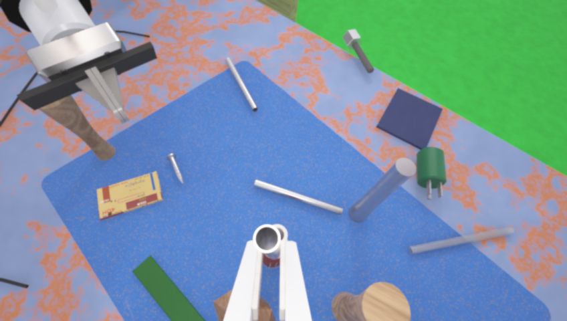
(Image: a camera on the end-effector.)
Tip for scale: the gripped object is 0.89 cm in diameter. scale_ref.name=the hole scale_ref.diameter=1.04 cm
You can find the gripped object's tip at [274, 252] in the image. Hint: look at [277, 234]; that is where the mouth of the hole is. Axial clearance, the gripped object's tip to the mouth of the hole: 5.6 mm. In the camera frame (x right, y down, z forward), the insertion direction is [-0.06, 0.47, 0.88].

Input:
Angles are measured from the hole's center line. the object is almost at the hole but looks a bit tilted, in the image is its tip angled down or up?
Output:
its tip is angled up.

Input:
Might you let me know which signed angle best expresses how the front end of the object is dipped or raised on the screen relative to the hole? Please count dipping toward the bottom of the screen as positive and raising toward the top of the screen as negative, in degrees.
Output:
-7°

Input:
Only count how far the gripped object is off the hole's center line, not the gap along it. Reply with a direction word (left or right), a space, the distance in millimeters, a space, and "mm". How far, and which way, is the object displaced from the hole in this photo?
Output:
left 2.5 mm

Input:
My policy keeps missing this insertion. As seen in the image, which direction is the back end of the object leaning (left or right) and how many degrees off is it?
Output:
Left, 4 degrees

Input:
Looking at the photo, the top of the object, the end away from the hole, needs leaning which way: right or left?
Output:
right

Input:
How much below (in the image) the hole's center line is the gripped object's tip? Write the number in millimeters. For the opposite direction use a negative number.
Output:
13.9

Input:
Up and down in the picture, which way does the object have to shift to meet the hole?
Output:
Up

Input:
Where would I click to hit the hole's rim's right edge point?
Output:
[284, 234]

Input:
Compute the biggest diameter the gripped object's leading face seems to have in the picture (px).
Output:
13 px

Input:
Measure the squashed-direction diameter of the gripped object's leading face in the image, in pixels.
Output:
13 px

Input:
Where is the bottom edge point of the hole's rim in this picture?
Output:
[277, 241]

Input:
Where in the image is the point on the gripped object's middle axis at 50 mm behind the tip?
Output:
[271, 248]

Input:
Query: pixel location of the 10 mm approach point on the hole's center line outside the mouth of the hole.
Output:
[278, 231]

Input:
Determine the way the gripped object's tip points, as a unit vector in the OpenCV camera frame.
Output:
[0.01, 0.36, 0.93]

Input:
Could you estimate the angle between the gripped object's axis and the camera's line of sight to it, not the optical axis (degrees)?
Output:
3°

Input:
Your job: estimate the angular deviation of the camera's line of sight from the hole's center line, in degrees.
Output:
14°

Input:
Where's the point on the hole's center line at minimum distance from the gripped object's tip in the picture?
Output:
[277, 232]

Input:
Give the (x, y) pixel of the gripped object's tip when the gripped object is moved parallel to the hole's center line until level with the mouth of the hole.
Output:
[273, 254]
